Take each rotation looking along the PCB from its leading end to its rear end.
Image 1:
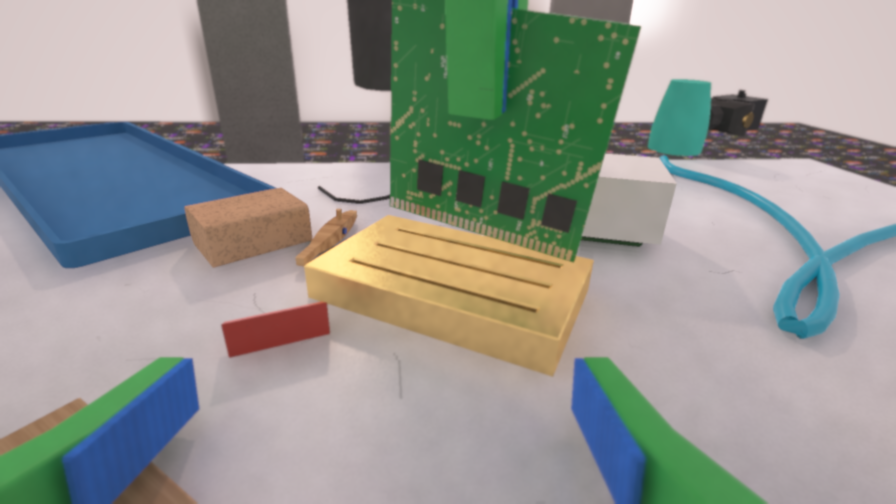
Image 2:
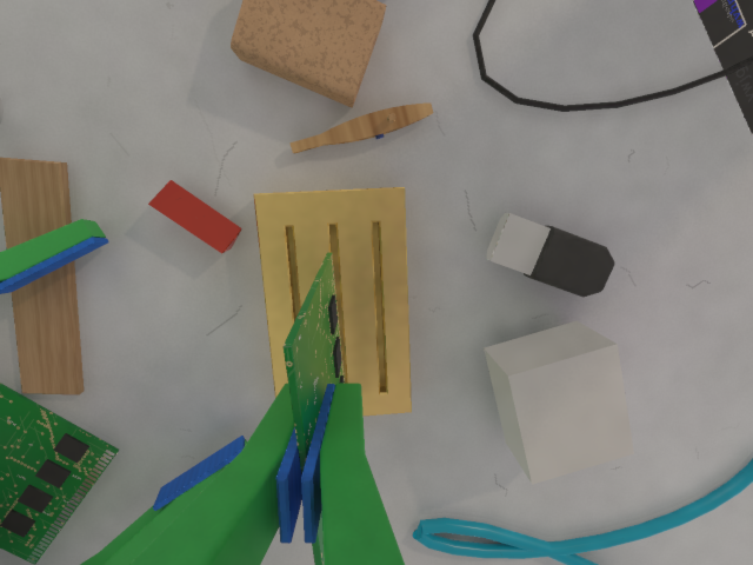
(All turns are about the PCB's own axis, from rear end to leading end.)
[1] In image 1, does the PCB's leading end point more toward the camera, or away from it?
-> Away
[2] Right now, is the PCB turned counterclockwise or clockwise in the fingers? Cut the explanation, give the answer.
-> Clockwise
